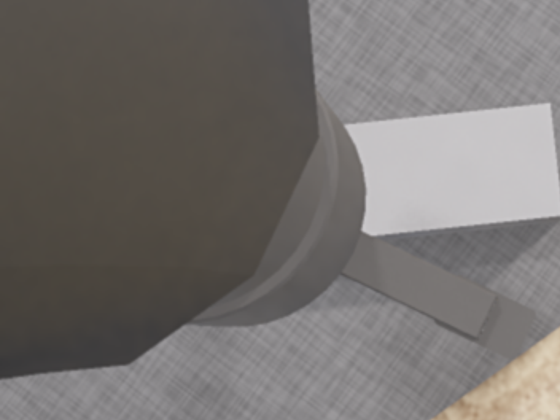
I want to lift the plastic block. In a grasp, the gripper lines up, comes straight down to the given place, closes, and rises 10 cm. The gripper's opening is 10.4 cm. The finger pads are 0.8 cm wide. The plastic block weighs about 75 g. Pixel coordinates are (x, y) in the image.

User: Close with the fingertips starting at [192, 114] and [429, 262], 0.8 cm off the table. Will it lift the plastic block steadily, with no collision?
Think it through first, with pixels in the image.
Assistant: Way in: clear.
The fingers overlap it by 1.4 cm from their tips.
They meet a corner or a slope.
That's too steep for friction to hold.
Answer: No.
